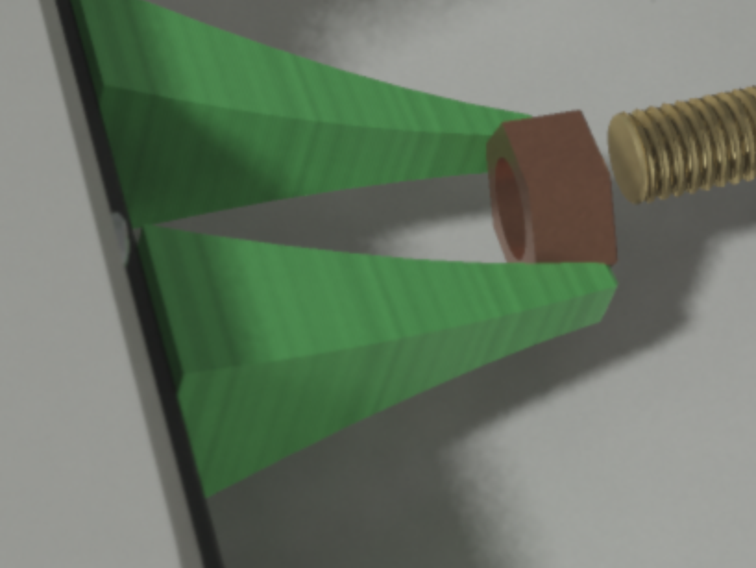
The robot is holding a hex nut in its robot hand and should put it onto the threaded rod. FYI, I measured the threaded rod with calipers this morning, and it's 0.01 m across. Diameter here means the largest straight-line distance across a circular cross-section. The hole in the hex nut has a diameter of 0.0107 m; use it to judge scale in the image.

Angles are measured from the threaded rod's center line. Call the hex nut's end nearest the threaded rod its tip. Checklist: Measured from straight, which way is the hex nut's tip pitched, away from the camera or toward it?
The tip is pitched 1.9° toward the camera.
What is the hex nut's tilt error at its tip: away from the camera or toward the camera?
The tip is off by 1.9° toward the camera.
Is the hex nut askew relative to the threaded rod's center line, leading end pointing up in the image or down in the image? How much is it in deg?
down, 2.3°
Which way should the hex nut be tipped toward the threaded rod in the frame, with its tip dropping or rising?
rising
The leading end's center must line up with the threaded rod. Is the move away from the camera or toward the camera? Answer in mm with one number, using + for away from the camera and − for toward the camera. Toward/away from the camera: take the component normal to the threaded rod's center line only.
1
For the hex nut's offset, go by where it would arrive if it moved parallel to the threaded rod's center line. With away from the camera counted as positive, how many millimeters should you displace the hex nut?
1 mm
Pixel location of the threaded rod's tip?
(623,159)
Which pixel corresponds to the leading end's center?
(589,195)
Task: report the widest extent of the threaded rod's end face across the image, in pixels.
92 px
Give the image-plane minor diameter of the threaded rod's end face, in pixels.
30 px
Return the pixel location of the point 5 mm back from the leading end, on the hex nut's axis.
(543,203)
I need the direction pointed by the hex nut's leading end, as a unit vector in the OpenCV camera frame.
[0.98, -0.15, 0.14]
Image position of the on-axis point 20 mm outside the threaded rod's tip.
(440,198)
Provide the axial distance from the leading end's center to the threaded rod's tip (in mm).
5 mm
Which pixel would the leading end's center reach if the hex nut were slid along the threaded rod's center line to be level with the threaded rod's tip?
(634,185)
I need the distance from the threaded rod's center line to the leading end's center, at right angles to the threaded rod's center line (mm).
3 mm
